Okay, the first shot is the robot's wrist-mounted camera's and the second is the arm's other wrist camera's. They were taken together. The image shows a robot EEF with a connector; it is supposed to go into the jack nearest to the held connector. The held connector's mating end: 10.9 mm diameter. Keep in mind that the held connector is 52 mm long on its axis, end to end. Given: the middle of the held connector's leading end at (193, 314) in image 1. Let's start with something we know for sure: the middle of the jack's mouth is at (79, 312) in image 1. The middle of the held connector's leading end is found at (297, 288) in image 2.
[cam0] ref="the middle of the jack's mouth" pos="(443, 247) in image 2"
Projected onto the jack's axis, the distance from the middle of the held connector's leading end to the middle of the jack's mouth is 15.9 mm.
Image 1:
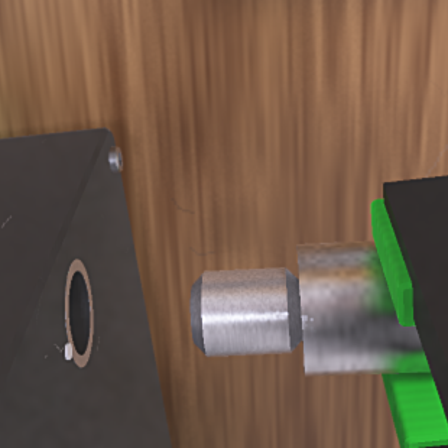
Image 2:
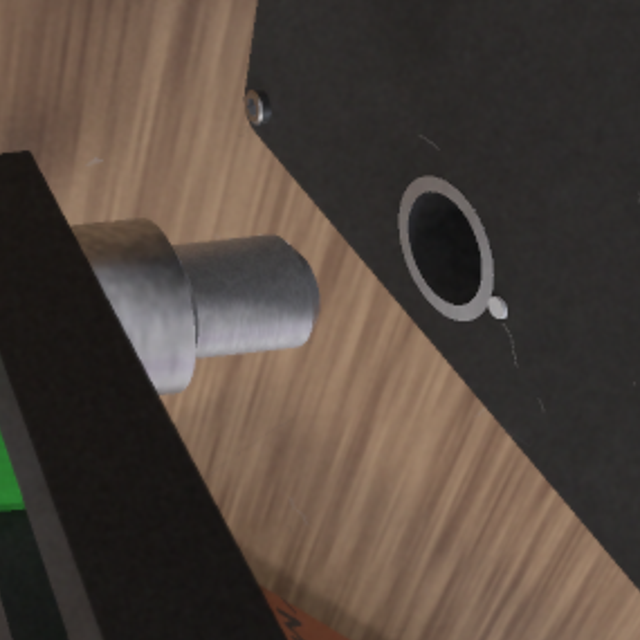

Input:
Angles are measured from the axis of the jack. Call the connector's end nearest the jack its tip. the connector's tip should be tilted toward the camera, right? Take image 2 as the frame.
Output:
yes
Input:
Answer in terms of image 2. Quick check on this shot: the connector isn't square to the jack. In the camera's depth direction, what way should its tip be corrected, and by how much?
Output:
Toward the camera, 2°
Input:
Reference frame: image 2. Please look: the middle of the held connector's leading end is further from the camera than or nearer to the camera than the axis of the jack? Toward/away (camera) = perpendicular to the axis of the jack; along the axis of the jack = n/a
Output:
Nearer
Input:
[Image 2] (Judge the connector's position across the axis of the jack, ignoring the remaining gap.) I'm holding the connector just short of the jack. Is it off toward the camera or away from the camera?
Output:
It's off toward the camera.
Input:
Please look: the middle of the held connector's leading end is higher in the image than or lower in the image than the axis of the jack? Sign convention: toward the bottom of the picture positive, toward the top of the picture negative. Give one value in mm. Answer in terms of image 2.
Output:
+2.0
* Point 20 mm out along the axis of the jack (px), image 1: (225, 299)
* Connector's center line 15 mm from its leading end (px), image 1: (308, 308)
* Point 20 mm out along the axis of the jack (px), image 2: (242, 274)
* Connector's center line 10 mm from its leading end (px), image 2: (196, 299)
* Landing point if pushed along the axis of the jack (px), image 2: (461, 266)
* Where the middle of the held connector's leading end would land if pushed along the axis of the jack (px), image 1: (75, 324)
